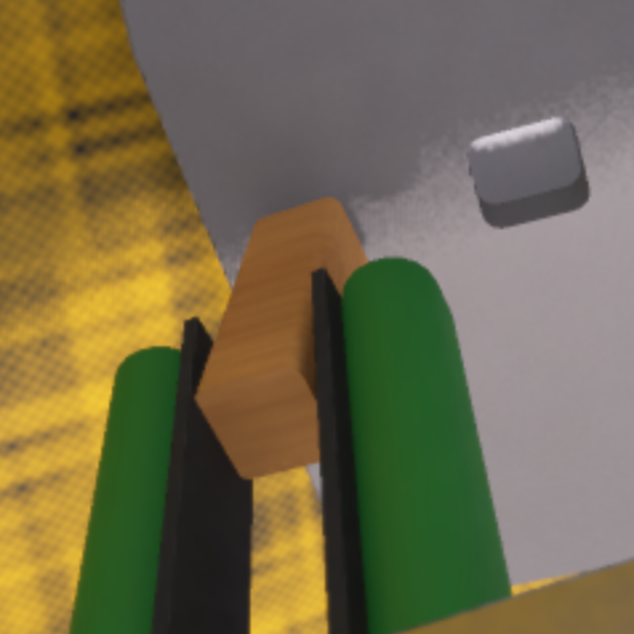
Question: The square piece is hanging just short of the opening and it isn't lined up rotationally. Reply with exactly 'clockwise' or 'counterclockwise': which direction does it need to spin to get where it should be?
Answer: clockwise
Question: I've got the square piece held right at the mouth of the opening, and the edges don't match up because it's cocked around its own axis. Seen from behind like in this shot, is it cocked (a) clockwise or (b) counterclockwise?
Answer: b
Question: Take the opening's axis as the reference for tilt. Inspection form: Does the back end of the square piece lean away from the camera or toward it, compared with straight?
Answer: The back end leans 2.8° toward the camera.
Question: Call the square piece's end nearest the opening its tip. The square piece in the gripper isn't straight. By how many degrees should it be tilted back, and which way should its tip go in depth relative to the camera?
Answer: 2.8°, tip toward the camera
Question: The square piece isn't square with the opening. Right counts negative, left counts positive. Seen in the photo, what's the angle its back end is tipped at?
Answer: 7.2°
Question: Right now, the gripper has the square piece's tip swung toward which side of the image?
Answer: Right
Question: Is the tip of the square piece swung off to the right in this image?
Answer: Yes.
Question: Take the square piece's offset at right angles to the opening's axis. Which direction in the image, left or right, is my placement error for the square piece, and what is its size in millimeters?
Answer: Left, 20.2 mm
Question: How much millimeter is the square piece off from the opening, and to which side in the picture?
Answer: 20.2 mm to the left
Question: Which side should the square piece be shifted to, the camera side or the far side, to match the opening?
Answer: The camera side, 2.8 mm.
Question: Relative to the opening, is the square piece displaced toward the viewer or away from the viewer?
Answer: Away from the viewer
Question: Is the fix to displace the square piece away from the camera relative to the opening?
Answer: No
